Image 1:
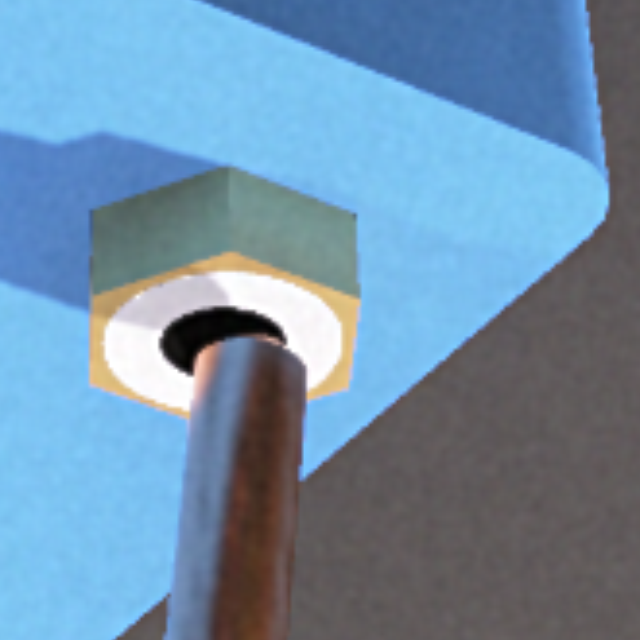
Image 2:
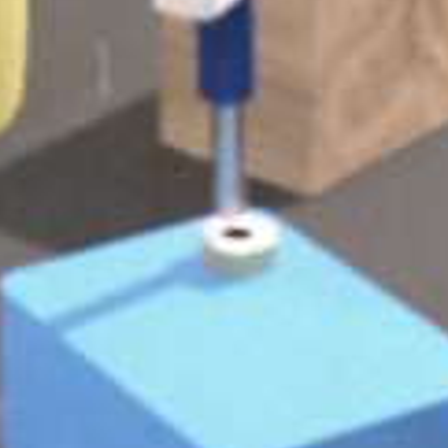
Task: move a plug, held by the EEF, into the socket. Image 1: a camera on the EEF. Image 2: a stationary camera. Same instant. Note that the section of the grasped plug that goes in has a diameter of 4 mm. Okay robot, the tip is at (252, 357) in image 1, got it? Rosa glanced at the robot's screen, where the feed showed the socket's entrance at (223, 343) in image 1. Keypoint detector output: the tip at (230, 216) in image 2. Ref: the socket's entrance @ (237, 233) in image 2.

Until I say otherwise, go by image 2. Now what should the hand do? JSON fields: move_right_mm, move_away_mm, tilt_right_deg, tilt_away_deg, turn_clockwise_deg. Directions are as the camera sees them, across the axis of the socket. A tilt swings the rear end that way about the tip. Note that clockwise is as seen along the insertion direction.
{"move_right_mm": 1.0, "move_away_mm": -1.5, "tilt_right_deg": 3, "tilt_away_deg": 5, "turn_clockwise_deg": 0}

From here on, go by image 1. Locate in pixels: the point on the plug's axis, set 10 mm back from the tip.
(229, 608)

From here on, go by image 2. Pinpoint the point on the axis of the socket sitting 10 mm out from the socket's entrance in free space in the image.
(239, 161)

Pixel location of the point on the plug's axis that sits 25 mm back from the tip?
(225, 41)

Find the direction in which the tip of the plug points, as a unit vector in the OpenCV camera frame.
[0.03, 0.81, 0.59]

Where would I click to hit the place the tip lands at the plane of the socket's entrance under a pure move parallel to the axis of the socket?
(229, 228)

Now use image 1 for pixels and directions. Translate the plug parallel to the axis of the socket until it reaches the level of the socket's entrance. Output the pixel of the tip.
(251, 318)

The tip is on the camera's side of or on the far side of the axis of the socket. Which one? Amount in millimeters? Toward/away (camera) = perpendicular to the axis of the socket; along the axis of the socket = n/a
camera's side, 1.5 mm

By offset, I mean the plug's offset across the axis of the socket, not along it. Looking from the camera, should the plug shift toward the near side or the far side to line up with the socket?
Far side
